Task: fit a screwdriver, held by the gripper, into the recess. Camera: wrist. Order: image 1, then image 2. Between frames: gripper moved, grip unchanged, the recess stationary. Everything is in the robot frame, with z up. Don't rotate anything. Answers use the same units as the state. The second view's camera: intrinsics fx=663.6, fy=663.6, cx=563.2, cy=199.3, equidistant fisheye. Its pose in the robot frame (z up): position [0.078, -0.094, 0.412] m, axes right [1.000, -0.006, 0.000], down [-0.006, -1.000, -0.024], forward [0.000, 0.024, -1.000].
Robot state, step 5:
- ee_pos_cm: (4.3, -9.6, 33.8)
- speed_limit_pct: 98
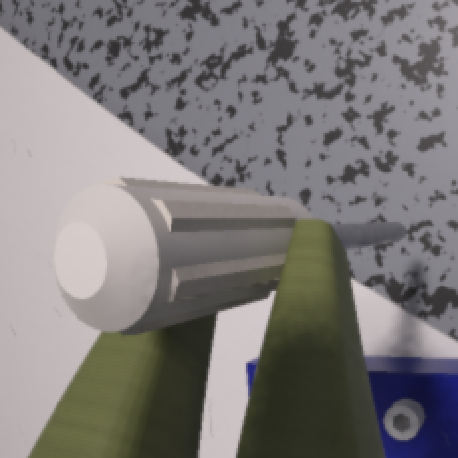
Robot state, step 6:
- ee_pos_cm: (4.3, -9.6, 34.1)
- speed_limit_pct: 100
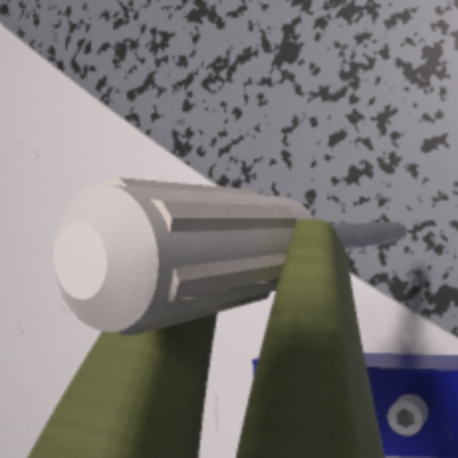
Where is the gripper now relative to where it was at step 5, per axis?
(0.0, 0.0, 0.3)

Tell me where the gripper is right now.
(4.3, -9.6, 34.1)
